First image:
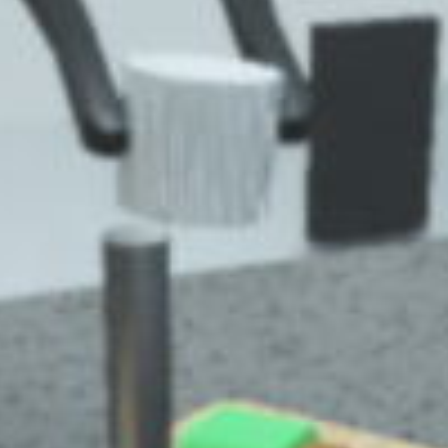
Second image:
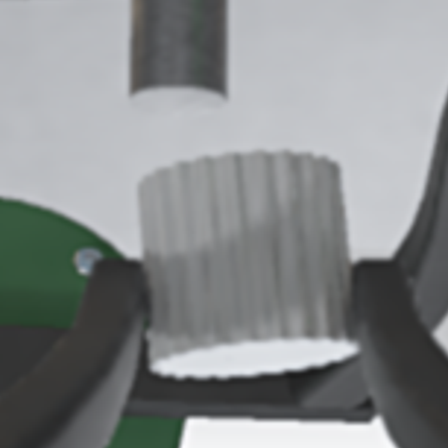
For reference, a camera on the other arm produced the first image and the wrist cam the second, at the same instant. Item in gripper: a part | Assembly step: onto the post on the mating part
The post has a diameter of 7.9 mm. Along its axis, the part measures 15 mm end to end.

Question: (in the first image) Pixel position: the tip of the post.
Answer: (135, 234)
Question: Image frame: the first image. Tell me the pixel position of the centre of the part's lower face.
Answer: (192, 208)
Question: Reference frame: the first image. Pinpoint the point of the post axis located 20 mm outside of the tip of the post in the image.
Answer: (130, 52)
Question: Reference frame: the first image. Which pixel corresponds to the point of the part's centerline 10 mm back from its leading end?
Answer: (199, 115)
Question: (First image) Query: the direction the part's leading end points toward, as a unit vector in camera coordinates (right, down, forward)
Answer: [-0.09, 0.90, 0.42]
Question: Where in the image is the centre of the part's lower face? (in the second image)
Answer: (238, 177)
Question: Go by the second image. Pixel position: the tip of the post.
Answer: (178, 102)
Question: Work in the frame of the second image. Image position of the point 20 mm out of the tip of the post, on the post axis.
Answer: (175, 354)
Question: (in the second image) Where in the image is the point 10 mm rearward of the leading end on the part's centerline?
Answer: (250, 297)
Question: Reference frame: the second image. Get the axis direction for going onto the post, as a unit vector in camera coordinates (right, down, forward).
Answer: [0.00, -0.96, 0.30]
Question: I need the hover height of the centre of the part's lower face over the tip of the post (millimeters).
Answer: 4
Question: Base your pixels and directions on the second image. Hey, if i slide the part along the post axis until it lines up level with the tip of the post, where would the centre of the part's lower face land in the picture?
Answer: (238, 126)
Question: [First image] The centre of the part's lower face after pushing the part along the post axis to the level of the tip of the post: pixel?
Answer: (192, 247)
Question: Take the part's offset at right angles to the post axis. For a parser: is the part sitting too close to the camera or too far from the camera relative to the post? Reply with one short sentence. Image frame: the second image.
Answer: It is too far from the camera.
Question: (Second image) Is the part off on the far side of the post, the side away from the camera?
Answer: Yes
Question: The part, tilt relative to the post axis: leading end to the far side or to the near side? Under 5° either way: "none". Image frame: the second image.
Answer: none
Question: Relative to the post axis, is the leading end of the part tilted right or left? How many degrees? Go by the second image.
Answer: 5° left
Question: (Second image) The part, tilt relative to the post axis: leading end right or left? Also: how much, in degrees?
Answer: 5° left
